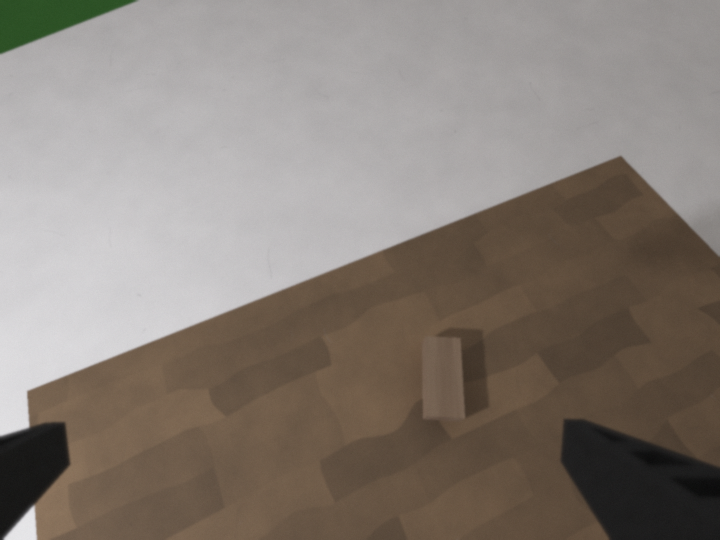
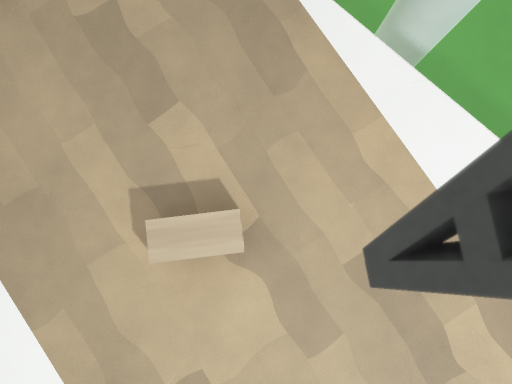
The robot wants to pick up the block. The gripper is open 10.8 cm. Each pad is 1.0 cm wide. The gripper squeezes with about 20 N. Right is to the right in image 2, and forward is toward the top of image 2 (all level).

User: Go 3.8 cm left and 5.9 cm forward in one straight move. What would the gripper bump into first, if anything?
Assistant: Nothing
